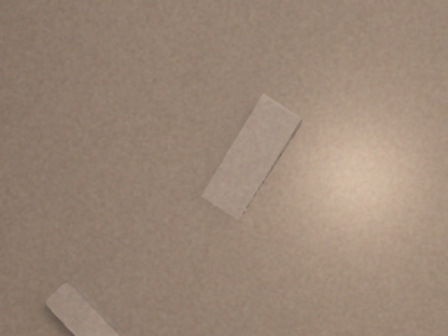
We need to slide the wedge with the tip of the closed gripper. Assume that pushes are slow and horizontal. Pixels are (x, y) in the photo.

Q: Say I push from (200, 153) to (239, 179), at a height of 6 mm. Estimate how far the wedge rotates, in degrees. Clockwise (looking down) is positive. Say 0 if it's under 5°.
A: -27
